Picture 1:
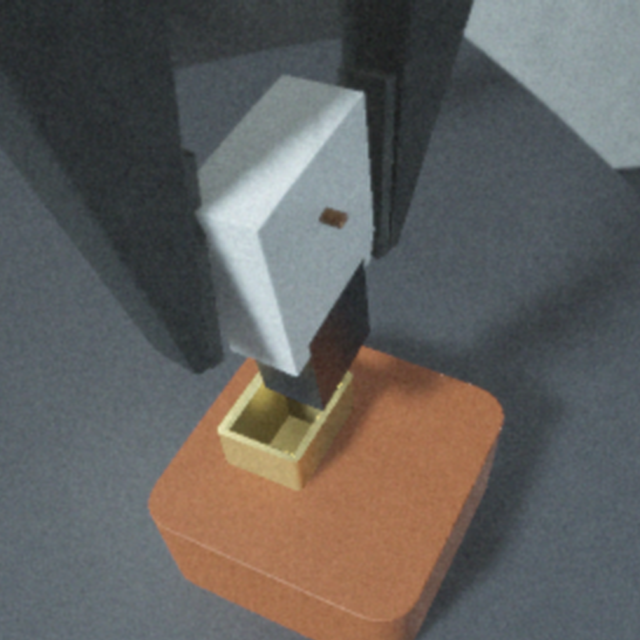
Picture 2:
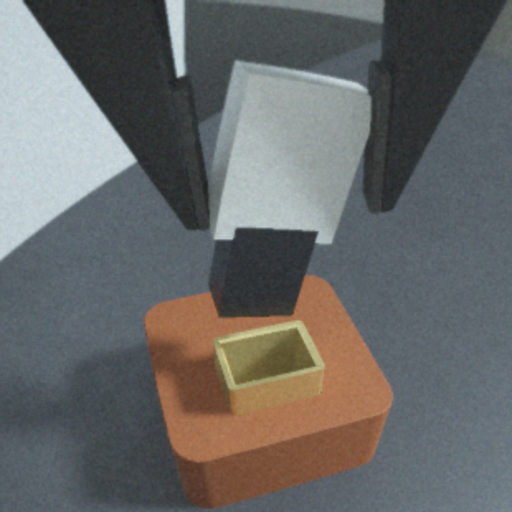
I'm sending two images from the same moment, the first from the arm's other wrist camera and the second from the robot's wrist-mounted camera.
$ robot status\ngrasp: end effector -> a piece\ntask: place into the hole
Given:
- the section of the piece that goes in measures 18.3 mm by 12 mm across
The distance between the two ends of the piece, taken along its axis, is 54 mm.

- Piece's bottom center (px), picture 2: (249, 302)

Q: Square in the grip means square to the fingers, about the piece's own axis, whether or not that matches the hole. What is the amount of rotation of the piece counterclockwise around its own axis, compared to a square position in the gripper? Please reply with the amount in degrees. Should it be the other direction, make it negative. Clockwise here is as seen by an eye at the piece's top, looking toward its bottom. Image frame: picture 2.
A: 14

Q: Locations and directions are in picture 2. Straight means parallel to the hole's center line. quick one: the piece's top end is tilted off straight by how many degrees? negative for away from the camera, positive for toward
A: -6°
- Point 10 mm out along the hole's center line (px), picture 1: (281, 368)

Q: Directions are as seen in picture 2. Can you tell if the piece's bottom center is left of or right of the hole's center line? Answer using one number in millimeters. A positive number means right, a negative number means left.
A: -5

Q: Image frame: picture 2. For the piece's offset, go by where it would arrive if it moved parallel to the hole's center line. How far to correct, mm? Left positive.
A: -5 mm
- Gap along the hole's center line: 12 mm
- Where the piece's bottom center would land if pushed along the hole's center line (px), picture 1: (322, 402)
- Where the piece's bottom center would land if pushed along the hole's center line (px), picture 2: (249, 337)
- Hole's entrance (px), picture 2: (267, 352)
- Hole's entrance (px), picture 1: (286, 401)

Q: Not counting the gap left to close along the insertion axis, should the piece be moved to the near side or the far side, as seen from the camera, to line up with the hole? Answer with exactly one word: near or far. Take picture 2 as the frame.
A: near

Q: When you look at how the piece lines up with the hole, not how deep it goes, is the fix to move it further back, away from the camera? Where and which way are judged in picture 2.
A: No
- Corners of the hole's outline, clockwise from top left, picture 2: (220, 341), (297, 325), (316, 364), (235, 383)

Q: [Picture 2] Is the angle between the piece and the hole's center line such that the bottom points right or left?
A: Left

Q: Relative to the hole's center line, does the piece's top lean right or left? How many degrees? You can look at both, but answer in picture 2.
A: Right, 11 degrees
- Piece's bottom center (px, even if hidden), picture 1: (318, 361)
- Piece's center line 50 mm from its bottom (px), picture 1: (275, 167)
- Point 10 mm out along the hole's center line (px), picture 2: (268, 324)
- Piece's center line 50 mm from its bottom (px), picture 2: (302, 98)
